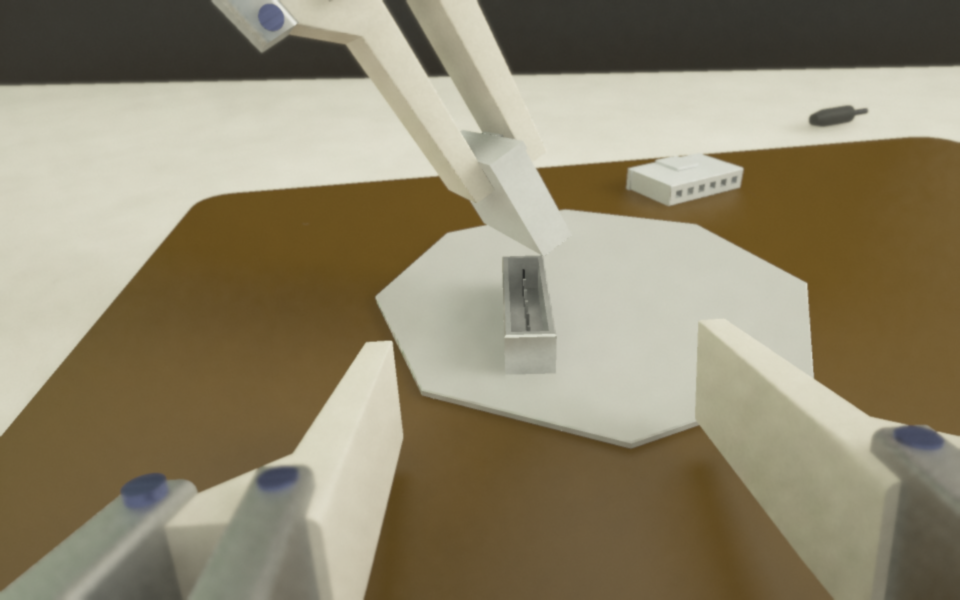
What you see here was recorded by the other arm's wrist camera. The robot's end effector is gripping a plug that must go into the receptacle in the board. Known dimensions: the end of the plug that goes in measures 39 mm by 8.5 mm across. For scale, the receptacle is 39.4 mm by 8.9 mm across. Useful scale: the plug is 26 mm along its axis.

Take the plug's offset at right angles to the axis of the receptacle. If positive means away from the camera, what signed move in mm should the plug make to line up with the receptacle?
-6.4 mm

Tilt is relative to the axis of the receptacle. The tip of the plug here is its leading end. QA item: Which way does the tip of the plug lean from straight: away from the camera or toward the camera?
The tip leans 3° away from the camera.

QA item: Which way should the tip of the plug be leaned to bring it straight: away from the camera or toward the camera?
The tip should be leaned 3° toward the camera.

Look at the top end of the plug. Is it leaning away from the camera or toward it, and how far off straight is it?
Toward the camera, 3 degrees

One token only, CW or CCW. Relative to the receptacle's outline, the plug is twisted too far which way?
CCW

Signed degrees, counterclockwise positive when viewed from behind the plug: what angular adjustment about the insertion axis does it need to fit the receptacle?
-24

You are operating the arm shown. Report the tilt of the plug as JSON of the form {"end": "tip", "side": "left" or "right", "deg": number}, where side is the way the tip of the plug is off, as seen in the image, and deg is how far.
{"end": "tip", "side": "right", "deg": 27}

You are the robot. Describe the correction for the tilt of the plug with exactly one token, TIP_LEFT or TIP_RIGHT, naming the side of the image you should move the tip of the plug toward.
TIP_LEFT
